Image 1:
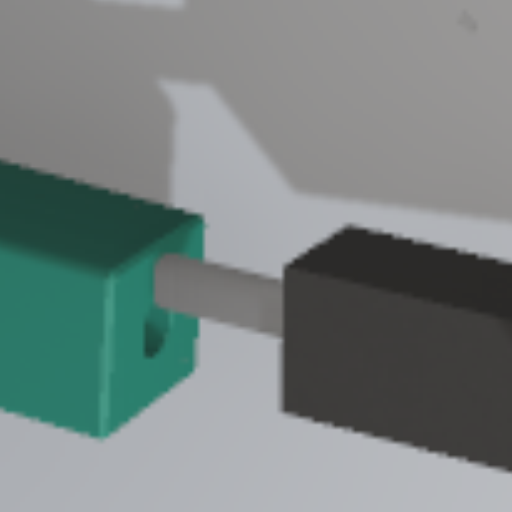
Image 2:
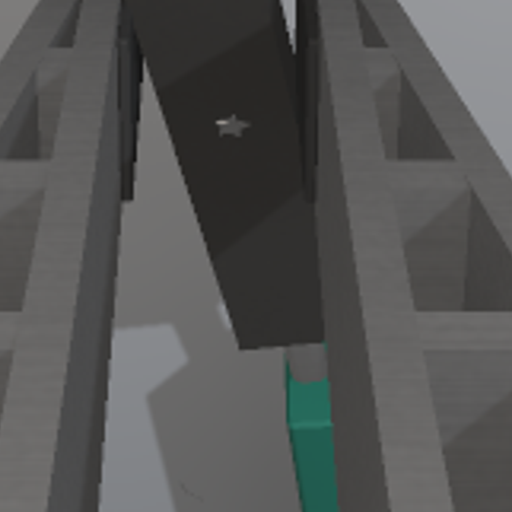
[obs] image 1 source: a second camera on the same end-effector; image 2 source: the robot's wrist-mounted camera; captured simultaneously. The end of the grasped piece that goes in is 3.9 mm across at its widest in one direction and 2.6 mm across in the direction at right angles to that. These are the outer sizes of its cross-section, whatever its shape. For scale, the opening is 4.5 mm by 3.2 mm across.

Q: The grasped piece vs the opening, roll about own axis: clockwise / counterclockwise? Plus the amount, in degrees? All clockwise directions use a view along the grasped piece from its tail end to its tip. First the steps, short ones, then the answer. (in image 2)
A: Across its tip, its midline runs from [291, 372] to [329, 368]
Matched to the opening, that would run from [291, 372] to [329, 368]
So it's rolled about 0°
So: 0 deg

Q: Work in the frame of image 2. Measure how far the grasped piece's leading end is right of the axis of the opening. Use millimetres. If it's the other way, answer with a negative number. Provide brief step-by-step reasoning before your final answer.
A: Tip at [310, 370], opening at [347, 369]
Gap along the axis ≈ 0.4 mm
Pushed straight in, it lands at [310, 372]
Its miss has a component of 37.0 px left
Scale that way ≈ 9.89 px/mm
Offset = 37.0 / 9.89 = 3.7 mm
So: -3.7

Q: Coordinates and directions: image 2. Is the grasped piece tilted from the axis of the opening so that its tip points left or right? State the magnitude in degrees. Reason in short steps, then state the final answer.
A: Tip at [310, 370]
50 mm back along its center line: [221, 53]
If it were straight, that would be at [260, 24]
The difference has a component of 41.4 px left
At about 12.14 px/mm, that's 41.4 / 12.14 = 3.4 mm
Its tail end leans asin(3.4 / 50) = 4° that way, so its tip points right
So: right, 4 deg

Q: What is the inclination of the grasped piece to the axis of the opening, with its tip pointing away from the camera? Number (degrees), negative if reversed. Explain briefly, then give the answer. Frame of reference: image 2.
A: If it were straight, the grasped piece would be seen about 32° from end-on
It's seen about 30° from end-on
Its tail end leans 32 - 30 = 2° toward the camera, so its tip points away from the camera
So: +2

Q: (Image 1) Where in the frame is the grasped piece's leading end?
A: [164, 279]

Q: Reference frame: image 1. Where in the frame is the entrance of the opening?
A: [157, 326]

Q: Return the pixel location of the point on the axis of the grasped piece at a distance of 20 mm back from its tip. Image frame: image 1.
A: [426, 344]

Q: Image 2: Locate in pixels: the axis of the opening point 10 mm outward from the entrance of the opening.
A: [340, 310]

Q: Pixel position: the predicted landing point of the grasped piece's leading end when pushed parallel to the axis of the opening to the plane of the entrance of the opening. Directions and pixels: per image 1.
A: [159, 278]

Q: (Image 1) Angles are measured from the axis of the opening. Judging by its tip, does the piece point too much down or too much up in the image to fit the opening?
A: down
